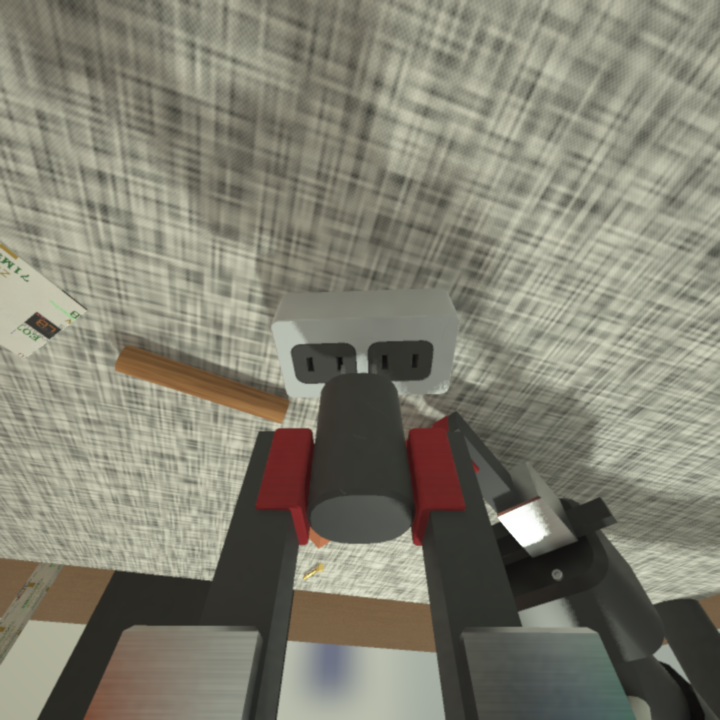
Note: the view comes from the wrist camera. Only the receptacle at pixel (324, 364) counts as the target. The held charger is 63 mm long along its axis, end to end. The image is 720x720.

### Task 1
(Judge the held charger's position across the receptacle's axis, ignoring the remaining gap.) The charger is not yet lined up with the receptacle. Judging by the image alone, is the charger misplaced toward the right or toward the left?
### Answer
Toward the right
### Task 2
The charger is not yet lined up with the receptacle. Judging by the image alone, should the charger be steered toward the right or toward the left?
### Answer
Toward the left
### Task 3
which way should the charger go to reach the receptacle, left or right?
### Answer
left
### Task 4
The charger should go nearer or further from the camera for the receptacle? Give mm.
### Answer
Further, 1.4 mm.
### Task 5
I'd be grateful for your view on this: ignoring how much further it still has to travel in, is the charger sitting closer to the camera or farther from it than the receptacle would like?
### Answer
closer
